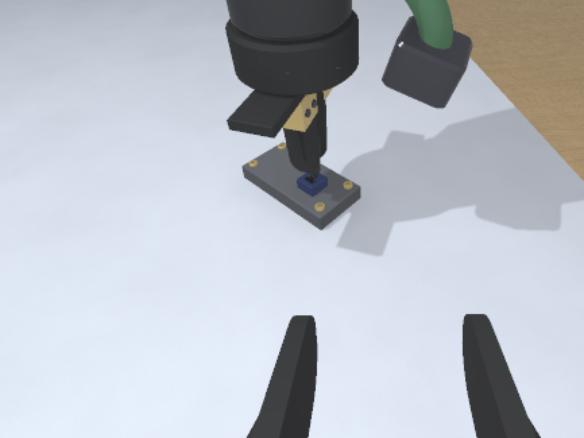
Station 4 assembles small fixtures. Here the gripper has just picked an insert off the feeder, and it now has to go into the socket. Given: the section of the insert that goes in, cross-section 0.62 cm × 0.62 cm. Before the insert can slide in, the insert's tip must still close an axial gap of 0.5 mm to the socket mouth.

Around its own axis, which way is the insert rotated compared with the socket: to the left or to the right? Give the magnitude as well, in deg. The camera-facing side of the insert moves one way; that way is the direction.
Unclear from this view: probably between 23° left and 24° right. I'd look again from closer, or from another side.
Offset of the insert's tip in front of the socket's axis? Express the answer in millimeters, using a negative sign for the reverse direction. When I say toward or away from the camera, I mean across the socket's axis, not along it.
-1.0
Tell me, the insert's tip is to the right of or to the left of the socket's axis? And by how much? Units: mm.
right, 1.9 mm
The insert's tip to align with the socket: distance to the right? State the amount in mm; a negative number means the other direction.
-1.9
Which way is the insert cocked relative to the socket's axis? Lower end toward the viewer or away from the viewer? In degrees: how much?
Can't tell exactly from this view: probably between 18° toward and 23° away. I'd look again from closer, or from another side.
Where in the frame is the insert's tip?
(314, 176)
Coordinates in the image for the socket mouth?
(312, 178)
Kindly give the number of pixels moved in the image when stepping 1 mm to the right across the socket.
1.7
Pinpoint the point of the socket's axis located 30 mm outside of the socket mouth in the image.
(308, 138)
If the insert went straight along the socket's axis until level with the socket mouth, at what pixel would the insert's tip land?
(314, 176)
